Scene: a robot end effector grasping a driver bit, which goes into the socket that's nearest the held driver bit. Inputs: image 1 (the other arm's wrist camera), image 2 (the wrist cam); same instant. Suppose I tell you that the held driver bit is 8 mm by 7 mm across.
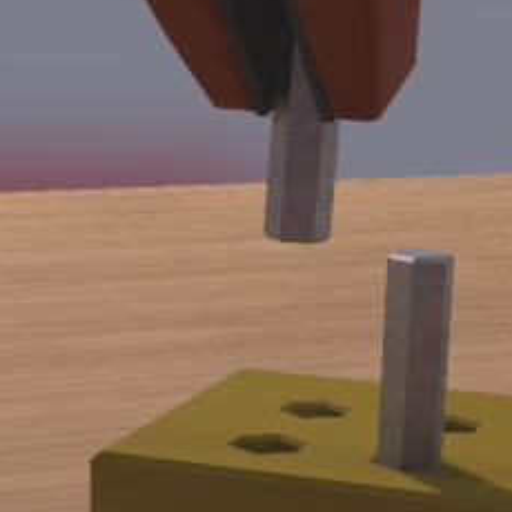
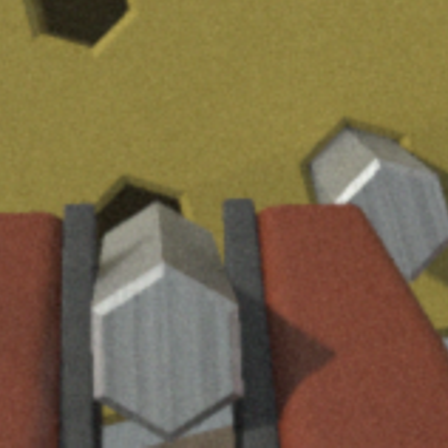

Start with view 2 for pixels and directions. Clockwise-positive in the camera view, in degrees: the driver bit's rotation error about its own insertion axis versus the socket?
13°
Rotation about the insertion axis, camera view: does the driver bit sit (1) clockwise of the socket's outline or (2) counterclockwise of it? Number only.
1
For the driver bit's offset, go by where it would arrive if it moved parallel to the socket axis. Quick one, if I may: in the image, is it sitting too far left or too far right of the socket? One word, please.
right
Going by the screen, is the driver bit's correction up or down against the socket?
The correction is down on the screen.
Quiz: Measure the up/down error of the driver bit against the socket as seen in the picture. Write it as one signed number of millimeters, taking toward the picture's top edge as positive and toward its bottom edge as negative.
+1.6 mm
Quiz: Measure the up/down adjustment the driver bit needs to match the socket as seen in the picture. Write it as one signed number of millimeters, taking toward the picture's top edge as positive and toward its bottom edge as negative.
-1.6 mm
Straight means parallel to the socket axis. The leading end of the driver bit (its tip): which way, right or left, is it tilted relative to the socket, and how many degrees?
Left, 2°
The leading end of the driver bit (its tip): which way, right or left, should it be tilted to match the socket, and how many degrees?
Right, 2°
